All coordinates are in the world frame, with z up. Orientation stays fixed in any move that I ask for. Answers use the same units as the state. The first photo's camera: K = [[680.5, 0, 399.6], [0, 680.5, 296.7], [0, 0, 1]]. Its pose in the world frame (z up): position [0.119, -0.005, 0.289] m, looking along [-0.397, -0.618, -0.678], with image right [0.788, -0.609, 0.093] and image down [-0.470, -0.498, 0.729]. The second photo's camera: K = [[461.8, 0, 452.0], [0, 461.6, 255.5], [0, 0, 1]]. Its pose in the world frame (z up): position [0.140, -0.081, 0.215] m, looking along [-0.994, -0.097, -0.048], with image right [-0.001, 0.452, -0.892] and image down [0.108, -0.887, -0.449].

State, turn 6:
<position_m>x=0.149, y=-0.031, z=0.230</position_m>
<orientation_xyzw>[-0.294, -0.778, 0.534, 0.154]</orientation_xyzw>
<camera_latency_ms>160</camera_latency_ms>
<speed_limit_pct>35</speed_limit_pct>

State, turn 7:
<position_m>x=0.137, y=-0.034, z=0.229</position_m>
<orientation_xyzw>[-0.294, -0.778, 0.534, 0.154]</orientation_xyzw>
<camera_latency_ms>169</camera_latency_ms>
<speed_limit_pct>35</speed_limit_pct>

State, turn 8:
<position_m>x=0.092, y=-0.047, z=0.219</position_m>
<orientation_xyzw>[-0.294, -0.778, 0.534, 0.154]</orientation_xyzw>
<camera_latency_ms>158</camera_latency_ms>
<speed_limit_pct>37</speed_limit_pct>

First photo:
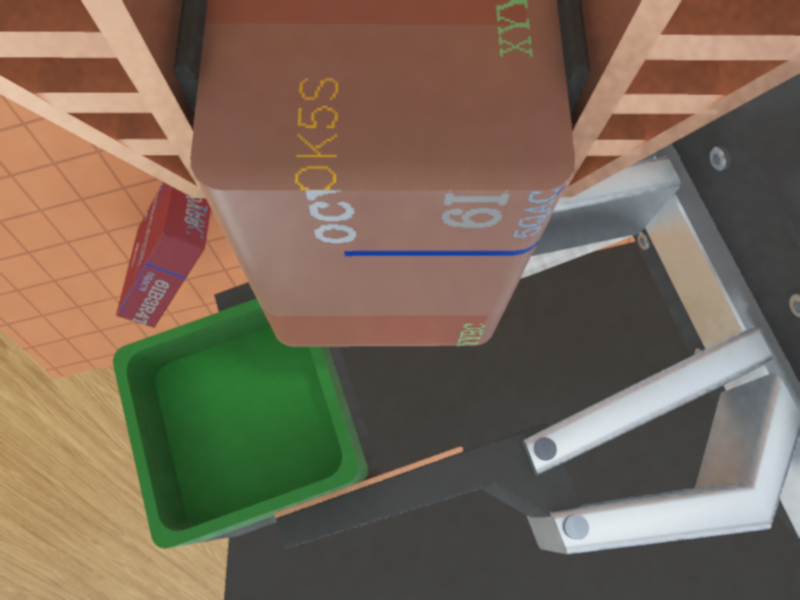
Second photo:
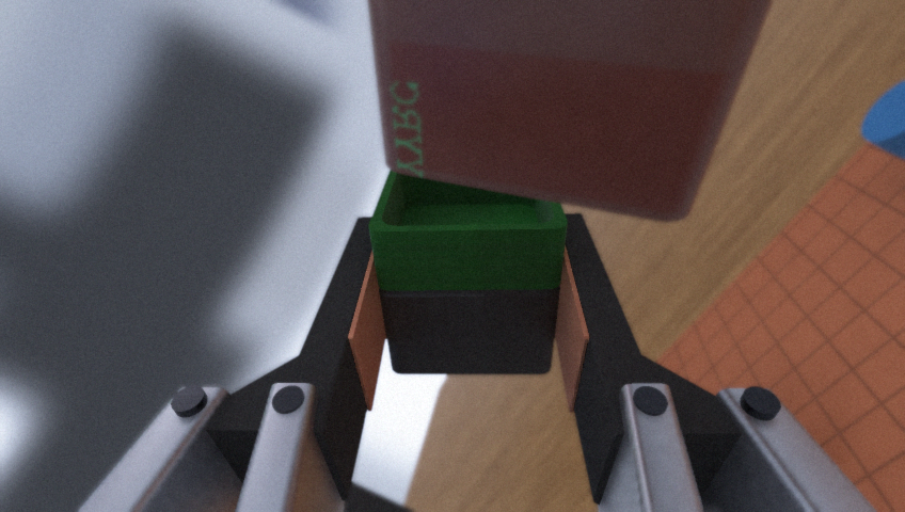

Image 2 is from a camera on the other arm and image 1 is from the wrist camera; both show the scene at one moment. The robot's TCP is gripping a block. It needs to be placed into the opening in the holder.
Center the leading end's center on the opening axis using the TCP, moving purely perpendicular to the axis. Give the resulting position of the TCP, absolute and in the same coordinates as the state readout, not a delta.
x=0.058, y=-0.037, z=0.236
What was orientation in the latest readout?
[-0.294, -0.778, 0.534, 0.154]
